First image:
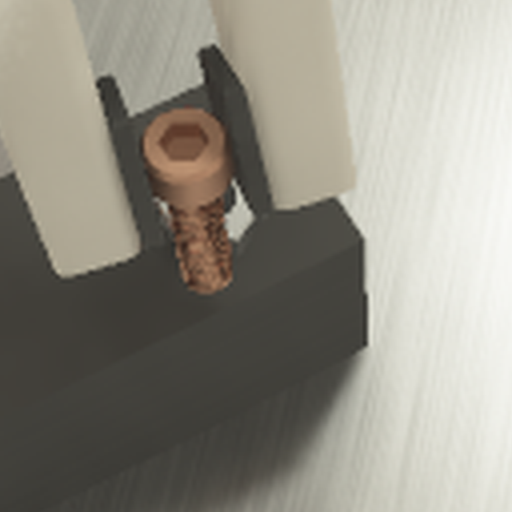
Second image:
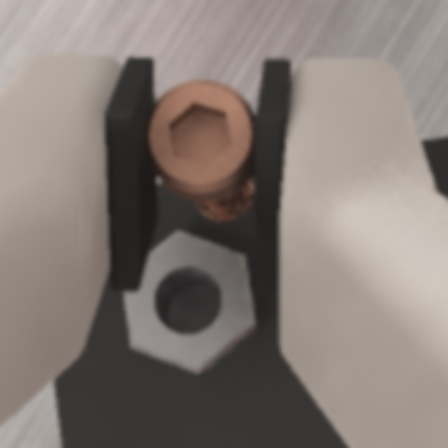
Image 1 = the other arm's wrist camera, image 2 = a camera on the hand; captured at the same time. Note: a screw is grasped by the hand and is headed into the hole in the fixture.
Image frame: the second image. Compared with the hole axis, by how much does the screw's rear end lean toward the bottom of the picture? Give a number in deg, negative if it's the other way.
0
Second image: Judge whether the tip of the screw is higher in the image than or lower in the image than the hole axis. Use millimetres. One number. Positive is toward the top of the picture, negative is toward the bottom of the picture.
10.3
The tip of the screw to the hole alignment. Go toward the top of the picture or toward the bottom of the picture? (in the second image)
down
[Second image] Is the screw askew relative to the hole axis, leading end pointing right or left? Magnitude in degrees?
1 degree right
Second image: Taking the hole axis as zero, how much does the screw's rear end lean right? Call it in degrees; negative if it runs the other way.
-1
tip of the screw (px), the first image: [207, 271]
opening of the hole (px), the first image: [209, 197]
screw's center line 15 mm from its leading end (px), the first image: [194, 200]
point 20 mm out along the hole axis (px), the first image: [191, 96]
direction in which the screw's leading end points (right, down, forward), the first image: [0.05, 0.58, 0.81]
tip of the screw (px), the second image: [223, 191]
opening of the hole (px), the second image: [187, 300]
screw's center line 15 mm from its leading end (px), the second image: [211, 160]
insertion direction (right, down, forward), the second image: [0.02, 0.22, 0.98]
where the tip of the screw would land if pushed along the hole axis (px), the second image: [224, 193]
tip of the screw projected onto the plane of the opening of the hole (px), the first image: [208, 277]
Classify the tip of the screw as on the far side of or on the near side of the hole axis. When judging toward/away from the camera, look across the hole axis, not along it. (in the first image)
near side
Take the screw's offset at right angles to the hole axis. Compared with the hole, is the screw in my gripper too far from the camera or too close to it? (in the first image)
It's too close to the camera.
